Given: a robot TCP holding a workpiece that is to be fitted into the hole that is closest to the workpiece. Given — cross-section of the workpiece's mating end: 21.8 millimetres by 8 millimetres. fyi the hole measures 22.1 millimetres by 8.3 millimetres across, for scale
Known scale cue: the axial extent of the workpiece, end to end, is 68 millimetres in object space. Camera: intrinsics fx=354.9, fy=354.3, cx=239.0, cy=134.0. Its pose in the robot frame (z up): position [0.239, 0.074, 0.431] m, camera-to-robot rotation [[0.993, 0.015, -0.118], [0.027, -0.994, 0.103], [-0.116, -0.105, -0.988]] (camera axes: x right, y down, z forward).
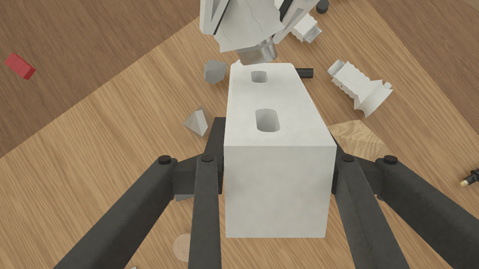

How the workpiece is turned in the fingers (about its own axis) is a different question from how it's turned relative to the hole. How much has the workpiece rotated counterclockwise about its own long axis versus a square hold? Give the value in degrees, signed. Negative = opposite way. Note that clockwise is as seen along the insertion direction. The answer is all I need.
8
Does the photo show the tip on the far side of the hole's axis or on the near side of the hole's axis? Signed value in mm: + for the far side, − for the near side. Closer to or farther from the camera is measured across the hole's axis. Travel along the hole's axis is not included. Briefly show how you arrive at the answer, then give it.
Tip at [259, 60], hole at [259, 76]
Gap along the axis ≈ 10.3 mm
Pushed straight in, it lands at [259, 81]
Its miss has a component of 5.5 px to the near side
Scale that way ≈ 0.57 px/mm
Offset = 5.5 / 0.57 = 9.6 mm
Answer: -9.6
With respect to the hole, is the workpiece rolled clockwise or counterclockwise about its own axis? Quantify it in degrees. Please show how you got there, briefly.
Across its tip, its midline runs from [254, 64] to [264, 57]
Matched to the hole, that would run from [252, 63] to [267, 58]
So it's rolled about 45° counterclockwise
Answer: counterclockwise, 45°
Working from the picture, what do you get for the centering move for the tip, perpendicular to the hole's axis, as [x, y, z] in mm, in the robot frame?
[-0.5, 5.0, -8.2]
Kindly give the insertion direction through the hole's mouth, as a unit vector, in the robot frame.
[-0.04, -0.85, -0.52]
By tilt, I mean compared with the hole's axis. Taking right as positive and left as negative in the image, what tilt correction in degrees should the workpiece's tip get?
-22°
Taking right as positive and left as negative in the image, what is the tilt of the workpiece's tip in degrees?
22°
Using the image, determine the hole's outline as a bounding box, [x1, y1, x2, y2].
[250, 70, 268, 82]
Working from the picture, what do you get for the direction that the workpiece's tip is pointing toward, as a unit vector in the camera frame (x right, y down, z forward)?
[0.37, 0.85, 0.38]
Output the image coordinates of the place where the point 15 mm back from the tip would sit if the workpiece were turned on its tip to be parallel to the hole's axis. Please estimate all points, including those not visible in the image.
[260, 28]
